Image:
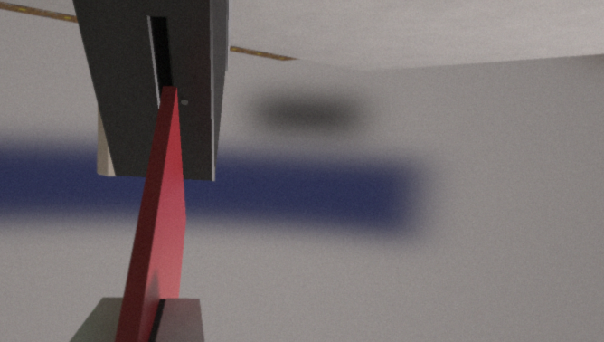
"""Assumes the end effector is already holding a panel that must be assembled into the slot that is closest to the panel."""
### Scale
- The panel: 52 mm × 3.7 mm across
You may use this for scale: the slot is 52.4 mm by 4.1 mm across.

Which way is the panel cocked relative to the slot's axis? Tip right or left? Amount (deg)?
1° left
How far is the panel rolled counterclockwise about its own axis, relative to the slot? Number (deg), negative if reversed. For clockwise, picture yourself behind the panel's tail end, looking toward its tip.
0
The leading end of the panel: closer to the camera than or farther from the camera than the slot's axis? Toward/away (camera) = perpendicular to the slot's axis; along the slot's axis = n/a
farther
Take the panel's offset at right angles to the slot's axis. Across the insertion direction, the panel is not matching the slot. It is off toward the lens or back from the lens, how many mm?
Back from the lens, 14 mm.
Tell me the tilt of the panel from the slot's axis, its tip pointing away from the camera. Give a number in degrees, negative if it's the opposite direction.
7
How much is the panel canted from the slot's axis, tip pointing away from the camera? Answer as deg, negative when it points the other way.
7
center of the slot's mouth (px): x=166, y=100
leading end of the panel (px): x=175, y=161
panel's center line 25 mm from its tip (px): x=168, y=219
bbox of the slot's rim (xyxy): [149, 17, 178, 162]
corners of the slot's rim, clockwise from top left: x=149, y=17, x=165, y=18, x=178, y=162, x=166, y=162
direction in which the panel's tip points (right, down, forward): [0.01, -0.72, 0.70]
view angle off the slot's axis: 40°
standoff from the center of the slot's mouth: 10 mm
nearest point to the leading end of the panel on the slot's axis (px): x=161, y=122
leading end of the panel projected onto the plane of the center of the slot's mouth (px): x=179, y=139
